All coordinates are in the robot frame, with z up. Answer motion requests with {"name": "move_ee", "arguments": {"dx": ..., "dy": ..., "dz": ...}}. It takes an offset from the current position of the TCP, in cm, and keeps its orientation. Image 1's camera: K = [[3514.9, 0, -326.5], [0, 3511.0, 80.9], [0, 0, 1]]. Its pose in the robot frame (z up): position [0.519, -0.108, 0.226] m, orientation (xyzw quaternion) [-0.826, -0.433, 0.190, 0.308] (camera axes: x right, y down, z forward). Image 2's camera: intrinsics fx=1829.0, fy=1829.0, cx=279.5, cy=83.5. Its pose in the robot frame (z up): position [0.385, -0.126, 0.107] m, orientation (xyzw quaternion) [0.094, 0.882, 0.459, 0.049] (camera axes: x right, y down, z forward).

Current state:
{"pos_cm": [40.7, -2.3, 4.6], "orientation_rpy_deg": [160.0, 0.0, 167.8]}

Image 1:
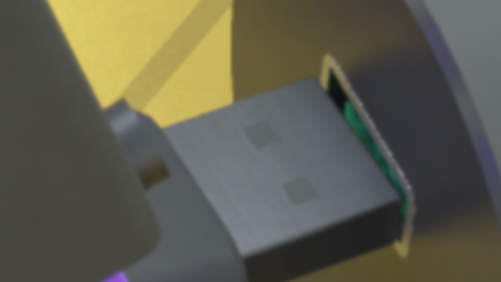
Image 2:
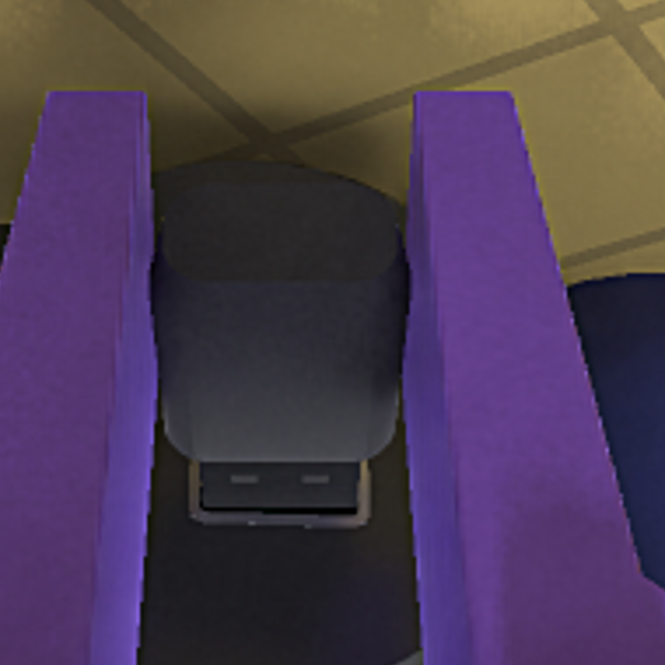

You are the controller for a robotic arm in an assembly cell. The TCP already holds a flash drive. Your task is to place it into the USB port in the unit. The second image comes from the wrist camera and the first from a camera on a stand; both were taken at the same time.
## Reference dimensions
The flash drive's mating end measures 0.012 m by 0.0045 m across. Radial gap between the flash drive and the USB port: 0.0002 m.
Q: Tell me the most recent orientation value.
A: [160.0, 0.0, 167.8]
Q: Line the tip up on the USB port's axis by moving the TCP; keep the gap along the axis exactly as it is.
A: {"name": "move_ee", "arguments": {"dx": 0.0, "dy": 0.0, "dz": 0.0}}
